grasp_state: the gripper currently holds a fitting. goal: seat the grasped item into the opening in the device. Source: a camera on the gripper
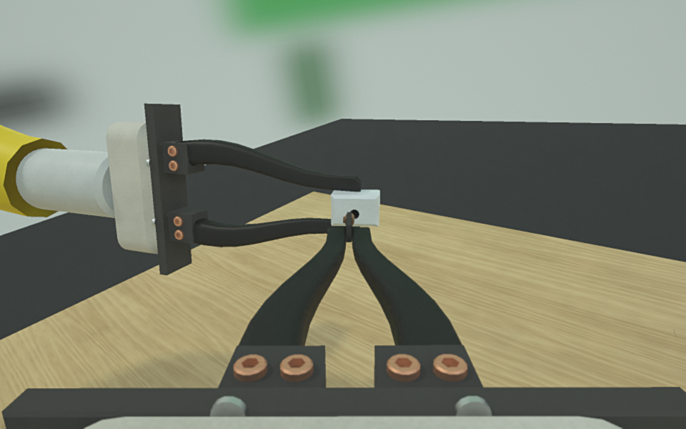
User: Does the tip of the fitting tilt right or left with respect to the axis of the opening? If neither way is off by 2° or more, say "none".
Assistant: Left

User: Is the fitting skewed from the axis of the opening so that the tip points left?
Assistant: Yes

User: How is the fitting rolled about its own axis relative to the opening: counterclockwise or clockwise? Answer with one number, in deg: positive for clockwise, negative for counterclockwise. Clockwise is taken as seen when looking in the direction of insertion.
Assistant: 0

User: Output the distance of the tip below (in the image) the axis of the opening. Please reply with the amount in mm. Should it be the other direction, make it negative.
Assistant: -0.6

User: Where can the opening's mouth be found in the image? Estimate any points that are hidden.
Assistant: x=354, y=214

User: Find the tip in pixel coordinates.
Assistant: x=349, y=217

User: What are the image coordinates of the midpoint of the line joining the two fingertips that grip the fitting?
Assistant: x=348, y=230

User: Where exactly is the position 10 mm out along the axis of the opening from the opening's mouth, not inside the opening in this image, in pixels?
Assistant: x=352, y=219

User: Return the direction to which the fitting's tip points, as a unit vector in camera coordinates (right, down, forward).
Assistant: [0.03, -0.23, 0.97]

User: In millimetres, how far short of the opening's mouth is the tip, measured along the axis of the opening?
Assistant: Can't tell exactly from nearly end-on: roughly 0 to 18 mm. A look from the side would help.

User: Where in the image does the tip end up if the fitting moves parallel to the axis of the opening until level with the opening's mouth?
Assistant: x=351, y=212

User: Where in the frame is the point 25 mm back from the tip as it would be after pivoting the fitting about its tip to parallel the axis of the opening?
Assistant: x=344, y=231
